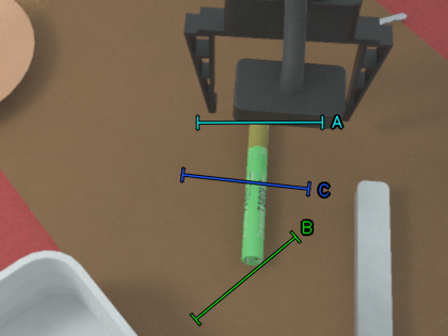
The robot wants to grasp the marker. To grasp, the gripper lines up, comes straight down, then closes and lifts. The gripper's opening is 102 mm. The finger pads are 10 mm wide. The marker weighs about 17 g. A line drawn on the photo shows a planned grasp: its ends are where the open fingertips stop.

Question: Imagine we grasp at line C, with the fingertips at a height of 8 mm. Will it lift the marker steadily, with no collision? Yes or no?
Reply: Yes
